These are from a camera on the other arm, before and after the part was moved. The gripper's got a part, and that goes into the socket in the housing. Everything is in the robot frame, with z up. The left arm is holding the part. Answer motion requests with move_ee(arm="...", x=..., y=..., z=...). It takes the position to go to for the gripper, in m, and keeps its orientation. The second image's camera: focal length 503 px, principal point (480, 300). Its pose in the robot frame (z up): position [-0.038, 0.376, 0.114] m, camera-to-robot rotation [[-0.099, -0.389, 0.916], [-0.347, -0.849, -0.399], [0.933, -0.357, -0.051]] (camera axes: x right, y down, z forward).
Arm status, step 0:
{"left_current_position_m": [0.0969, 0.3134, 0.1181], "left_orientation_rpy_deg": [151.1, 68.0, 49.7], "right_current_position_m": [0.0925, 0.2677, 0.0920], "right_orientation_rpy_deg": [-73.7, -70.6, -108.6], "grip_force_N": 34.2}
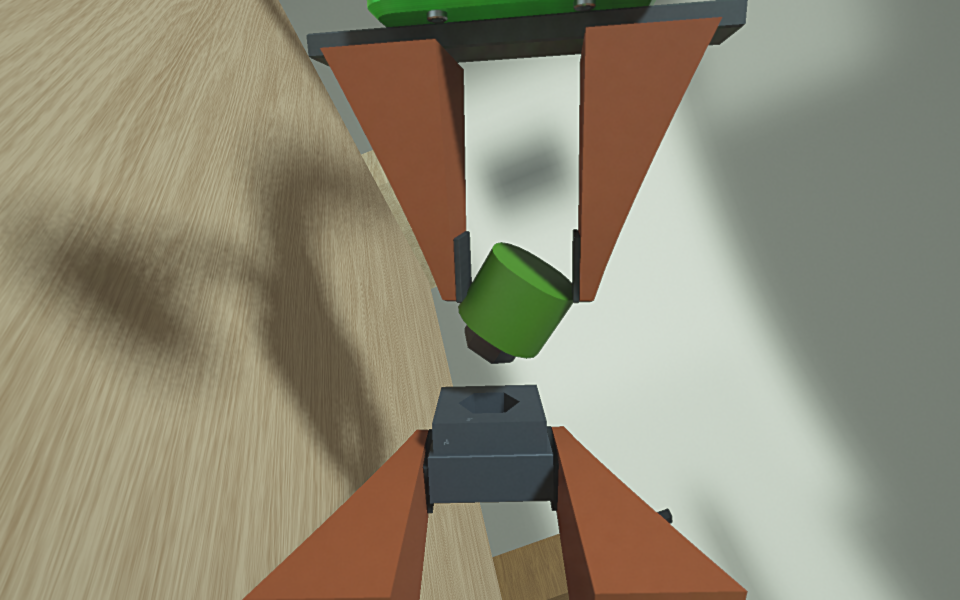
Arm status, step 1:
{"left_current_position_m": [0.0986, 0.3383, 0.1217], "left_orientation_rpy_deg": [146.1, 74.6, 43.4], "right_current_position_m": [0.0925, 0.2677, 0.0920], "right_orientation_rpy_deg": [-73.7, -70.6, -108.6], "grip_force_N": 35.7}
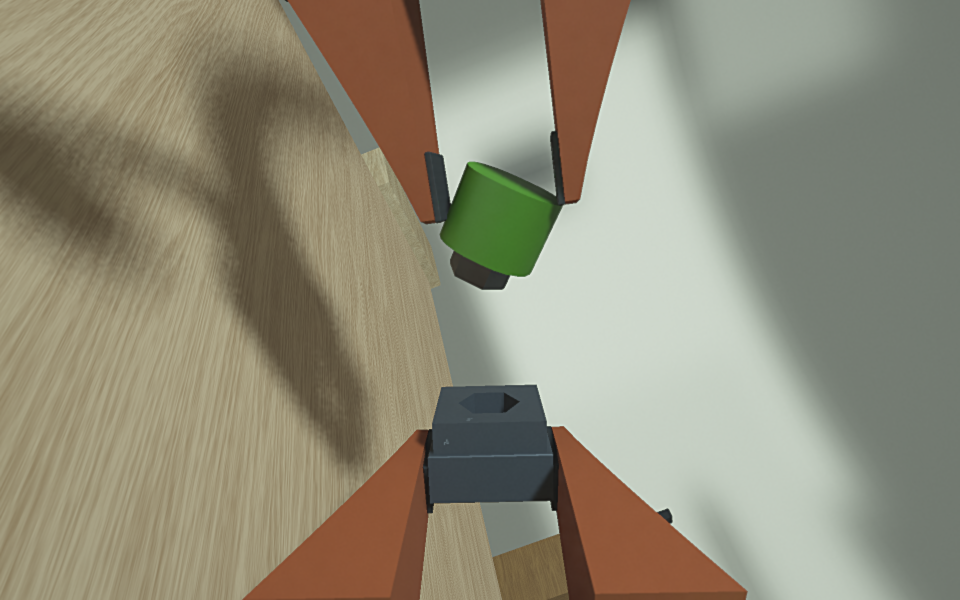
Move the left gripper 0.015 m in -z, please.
move_ee(arm="left", x=0.0986, y=0.3383, z=0.1067)
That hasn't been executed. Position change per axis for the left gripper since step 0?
[0.0017, 0.0249, 0.0036]
